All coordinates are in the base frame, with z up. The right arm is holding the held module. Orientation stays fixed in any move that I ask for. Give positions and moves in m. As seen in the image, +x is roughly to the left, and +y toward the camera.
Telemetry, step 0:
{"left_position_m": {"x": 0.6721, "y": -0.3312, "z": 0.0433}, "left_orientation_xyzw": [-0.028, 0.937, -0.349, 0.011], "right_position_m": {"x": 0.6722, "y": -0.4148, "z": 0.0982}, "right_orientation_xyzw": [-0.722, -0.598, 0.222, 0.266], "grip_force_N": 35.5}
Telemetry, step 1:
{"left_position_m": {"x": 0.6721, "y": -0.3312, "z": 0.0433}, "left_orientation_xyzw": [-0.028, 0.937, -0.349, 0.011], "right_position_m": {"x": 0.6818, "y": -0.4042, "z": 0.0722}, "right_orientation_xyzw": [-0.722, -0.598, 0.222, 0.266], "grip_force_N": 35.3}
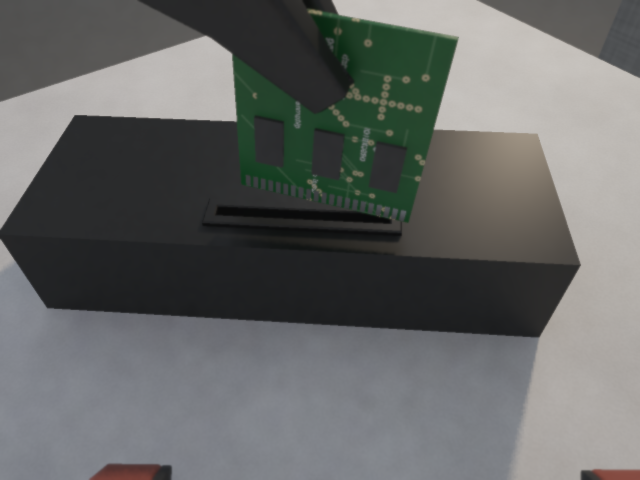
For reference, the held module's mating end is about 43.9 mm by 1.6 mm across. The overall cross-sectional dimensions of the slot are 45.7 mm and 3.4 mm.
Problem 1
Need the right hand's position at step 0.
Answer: {"x": 0.6722, "y": -0.4148, "z": 0.0982}
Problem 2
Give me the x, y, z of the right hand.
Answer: {"x": 0.6818, "y": -0.4042, "z": 0.0722}
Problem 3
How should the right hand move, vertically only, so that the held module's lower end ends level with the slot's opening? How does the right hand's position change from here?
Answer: {"x": 0.0000, "y": 0.0000, "z": -0.0042}
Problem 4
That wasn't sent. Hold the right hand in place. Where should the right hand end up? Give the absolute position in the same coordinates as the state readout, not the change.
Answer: {"x": 0.6818, "y": -0.4042, "z": 0.0722}
